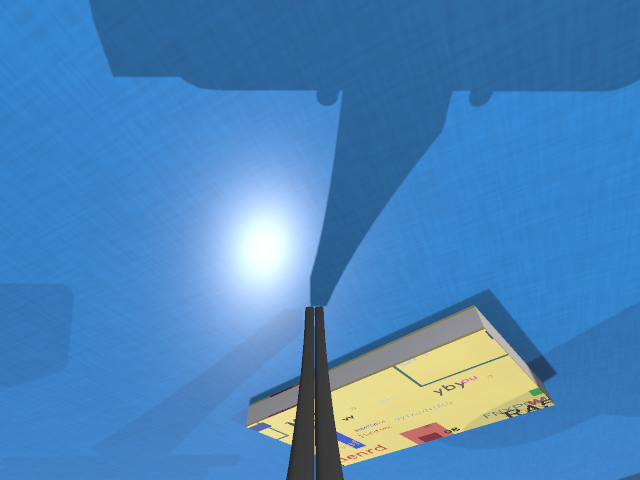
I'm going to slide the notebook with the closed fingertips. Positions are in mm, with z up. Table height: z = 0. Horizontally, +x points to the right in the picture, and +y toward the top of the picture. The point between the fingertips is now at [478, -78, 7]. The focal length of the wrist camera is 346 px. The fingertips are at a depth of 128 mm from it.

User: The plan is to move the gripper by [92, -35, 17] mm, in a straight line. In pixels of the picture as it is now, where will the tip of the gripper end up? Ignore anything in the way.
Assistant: [543, 403]

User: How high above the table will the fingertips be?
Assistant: 24 mm

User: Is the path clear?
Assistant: Yes
